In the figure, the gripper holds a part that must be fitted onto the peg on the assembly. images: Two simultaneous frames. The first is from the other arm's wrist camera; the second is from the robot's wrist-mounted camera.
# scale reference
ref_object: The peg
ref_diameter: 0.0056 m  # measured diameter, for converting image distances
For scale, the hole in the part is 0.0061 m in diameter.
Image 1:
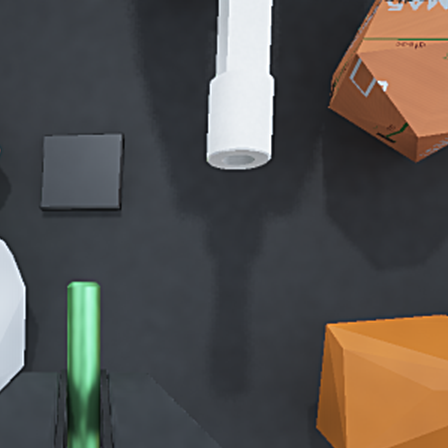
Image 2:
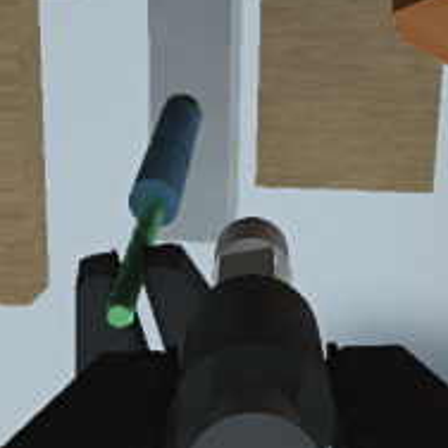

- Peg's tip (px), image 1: [83, 282]
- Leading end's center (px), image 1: [238, 160]
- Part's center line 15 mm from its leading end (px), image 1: [241, 82]
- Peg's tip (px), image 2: [118, 316]
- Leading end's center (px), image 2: [251, 252]
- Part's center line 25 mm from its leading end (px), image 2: [252, 297]
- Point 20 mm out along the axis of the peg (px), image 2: [103, 365]
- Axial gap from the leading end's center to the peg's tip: 0.023 m
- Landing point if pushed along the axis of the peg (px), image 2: [253, 204]
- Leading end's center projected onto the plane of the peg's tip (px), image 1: [234, 282]
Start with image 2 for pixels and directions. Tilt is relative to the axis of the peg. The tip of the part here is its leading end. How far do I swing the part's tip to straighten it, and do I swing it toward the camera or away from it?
8°, toward the camera
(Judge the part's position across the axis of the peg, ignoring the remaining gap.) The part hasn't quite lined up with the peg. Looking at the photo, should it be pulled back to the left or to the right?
It should be pulled back to the left.
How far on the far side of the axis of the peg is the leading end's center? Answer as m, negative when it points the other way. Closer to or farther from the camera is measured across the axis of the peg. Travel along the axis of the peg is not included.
-0.028
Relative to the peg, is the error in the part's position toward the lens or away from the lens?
Toward the lens
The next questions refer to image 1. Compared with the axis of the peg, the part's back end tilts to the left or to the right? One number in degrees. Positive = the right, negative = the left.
1
